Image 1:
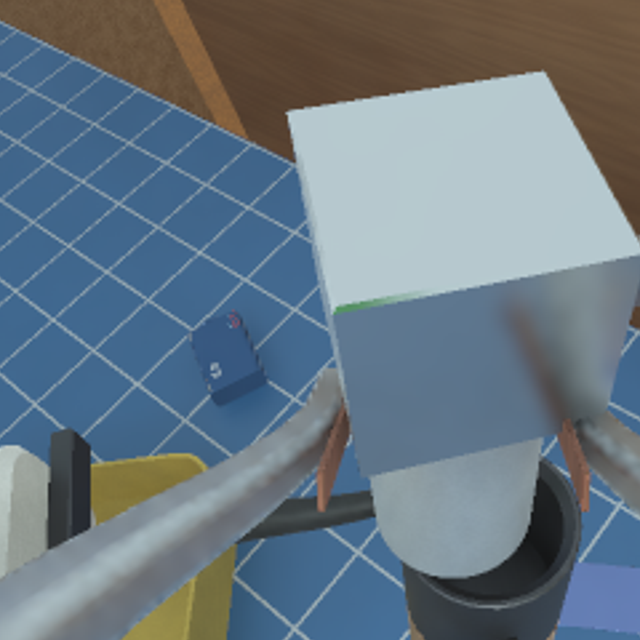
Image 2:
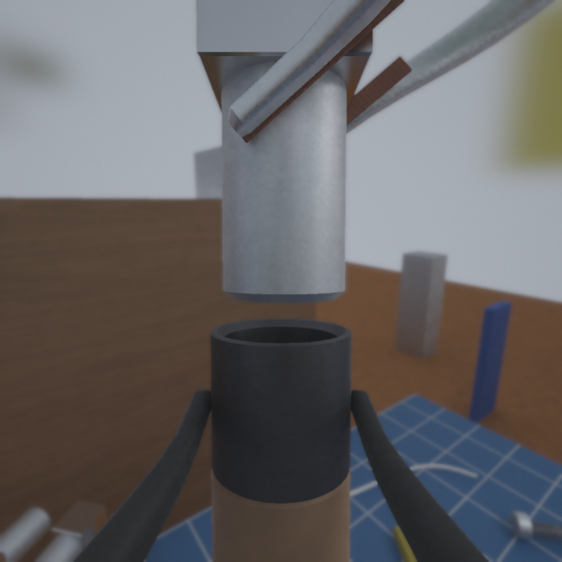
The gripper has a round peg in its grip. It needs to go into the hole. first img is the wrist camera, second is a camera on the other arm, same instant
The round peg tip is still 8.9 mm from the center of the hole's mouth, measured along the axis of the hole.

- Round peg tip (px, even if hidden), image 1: (453, 508)
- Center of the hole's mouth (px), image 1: (489, 517)
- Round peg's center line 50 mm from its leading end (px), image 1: (453, 338)
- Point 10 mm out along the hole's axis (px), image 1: (491, 492)
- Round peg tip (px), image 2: (283, 297)
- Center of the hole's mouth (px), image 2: (281, 328)
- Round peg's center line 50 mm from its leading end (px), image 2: (283, 80)
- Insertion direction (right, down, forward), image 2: [0.00, 1.00, 0.04]
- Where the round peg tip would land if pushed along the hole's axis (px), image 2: (283, 334)
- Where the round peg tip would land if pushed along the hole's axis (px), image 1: (453, 529)

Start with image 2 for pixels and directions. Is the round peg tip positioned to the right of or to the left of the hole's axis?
Right

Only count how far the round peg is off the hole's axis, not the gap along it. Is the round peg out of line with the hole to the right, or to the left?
right

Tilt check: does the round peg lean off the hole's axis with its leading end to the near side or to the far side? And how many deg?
0.0°

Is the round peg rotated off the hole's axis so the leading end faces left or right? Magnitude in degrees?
0.0°

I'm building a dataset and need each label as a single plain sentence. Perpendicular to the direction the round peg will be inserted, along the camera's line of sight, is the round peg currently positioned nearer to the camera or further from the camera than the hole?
It is positioned nearer to the camera.

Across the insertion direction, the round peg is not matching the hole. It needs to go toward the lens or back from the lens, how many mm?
Back from the lens, 7.4 mm.
